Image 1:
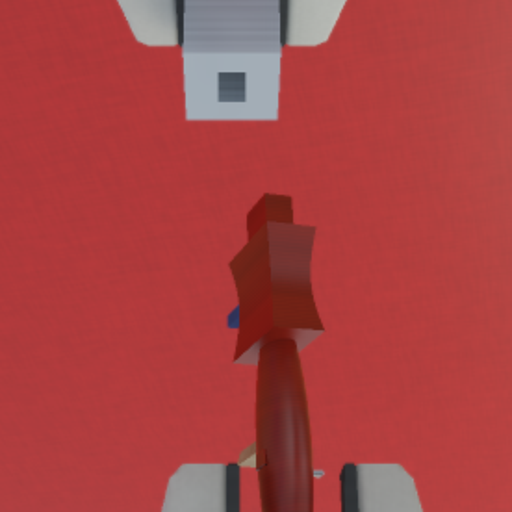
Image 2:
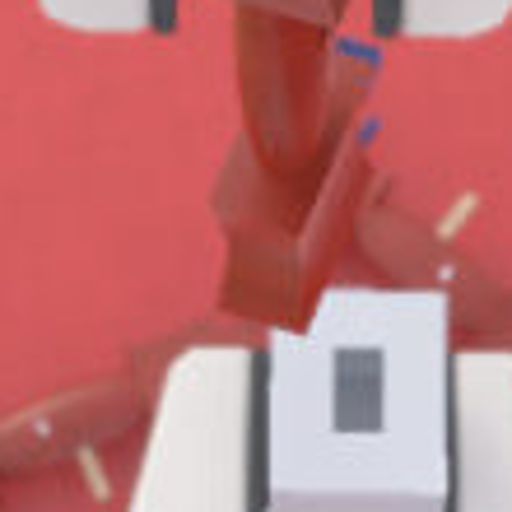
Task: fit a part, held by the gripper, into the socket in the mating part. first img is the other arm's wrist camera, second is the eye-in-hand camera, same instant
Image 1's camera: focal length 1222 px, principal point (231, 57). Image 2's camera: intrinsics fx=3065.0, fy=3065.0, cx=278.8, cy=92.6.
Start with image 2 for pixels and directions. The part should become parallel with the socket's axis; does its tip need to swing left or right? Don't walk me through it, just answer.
left
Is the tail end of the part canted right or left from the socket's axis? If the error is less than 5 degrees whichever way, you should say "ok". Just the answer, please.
ok
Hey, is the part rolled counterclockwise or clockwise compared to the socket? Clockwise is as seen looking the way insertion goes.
clockwise
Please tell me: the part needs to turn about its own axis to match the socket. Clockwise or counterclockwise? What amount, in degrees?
counterclockwise, 20 degrees
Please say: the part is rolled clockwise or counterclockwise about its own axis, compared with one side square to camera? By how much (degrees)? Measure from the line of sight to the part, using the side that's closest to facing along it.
clockwise, 23 degrees
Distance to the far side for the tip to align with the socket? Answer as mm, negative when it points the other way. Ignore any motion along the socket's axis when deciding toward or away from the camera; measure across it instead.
0
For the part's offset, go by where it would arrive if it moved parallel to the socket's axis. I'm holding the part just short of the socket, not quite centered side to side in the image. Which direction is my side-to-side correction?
Rightward.
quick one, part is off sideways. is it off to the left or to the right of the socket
to the left
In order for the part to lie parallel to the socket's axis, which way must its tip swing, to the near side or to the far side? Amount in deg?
far side, 5 degrees
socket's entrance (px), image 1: (231, 87)
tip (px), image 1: (268, 204)
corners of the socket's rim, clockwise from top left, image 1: (217, 72), (246, 72), (245, 101), (218, 101)
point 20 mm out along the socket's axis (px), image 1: (231, 213)
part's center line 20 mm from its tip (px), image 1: (277, 353)
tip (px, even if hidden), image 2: (298, 280)
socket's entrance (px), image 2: (358, 389)
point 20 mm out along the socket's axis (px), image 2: (367, 278)
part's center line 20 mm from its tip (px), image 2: (291, 127)
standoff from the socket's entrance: 19 mm
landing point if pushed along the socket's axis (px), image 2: (294, 383)
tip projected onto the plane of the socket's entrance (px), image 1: (266, 89)
